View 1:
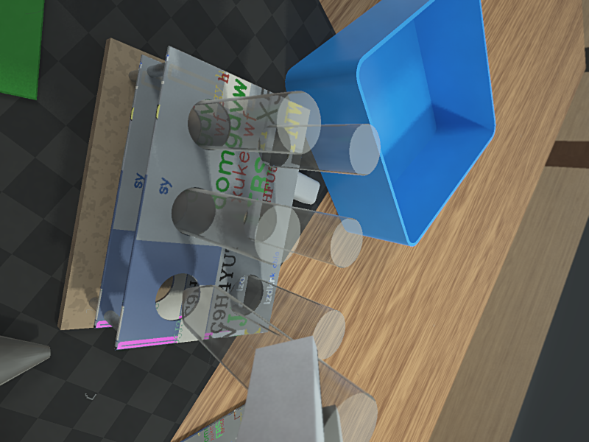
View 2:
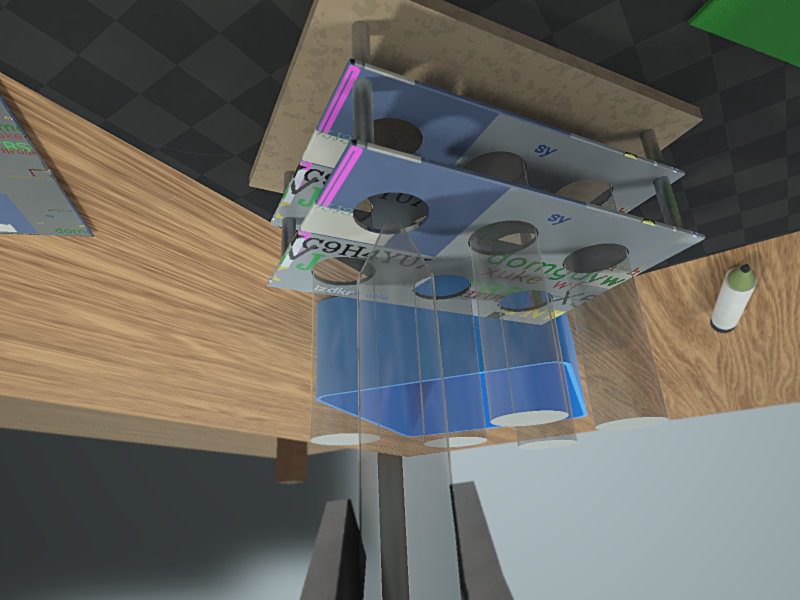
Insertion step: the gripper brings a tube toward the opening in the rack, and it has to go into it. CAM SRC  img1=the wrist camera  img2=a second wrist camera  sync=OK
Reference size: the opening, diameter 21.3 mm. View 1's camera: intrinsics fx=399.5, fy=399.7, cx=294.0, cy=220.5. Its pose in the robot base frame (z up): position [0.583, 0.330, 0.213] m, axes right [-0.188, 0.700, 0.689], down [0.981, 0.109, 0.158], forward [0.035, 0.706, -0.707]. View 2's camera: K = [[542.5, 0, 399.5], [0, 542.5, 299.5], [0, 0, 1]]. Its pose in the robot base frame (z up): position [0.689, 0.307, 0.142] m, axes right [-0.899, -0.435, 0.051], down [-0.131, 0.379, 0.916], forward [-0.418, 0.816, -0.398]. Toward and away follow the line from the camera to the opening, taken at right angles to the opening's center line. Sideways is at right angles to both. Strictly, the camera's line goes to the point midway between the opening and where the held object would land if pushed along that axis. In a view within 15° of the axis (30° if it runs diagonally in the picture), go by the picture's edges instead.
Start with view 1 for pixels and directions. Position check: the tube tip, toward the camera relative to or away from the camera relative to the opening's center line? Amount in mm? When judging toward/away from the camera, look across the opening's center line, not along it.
away, 2.1 mm
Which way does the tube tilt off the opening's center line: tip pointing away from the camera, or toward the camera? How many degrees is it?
away, 4°
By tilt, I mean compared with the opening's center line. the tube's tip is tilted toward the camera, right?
no
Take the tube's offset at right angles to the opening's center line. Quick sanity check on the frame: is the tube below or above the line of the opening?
Above
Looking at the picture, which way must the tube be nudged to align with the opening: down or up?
Down
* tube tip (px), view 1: [188, 293]
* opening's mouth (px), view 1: [178, 297]
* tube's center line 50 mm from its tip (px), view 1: [245, 343]
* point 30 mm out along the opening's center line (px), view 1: [216, 320]
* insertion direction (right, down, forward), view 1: [-0.69, -0.16, 0.71]
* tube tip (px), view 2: [392, 226]
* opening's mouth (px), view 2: [391, 214]
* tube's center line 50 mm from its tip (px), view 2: [401, 394]
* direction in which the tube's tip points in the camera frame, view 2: [-0.05, -0.86, 0.50]
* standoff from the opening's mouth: 1.4 mm
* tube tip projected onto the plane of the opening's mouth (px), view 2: [392, 222]
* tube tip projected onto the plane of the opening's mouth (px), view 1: [186, 292]
